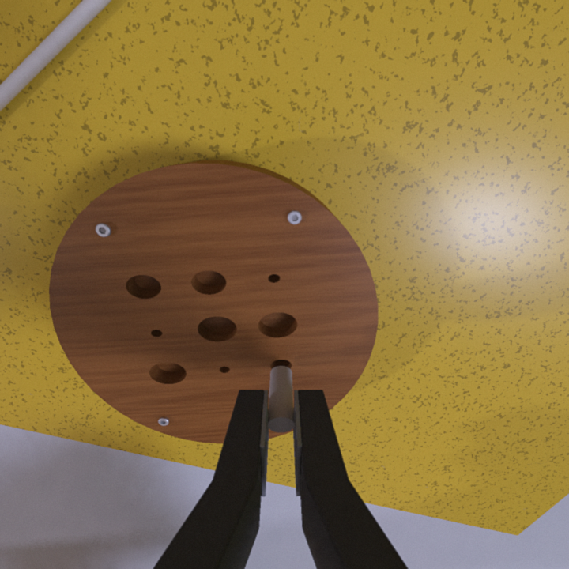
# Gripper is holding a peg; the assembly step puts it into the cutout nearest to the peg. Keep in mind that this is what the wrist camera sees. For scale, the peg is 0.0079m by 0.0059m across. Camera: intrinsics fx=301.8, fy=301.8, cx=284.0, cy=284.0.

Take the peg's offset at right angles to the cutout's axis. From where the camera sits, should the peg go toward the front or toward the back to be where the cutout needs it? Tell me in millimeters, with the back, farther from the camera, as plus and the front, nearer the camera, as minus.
+1 mm

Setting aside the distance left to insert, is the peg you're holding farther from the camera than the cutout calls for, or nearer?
Nearer

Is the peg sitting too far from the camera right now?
No

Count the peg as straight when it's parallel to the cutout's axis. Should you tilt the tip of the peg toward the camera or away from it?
toward
